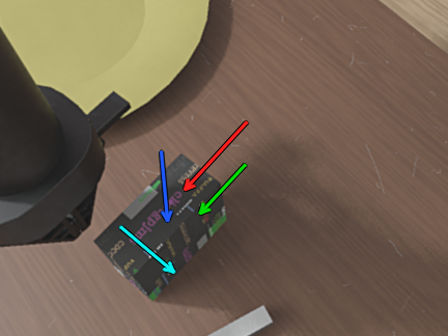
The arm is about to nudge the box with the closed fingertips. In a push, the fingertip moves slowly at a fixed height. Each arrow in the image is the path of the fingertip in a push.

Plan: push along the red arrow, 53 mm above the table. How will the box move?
It slides along with almost no turn.
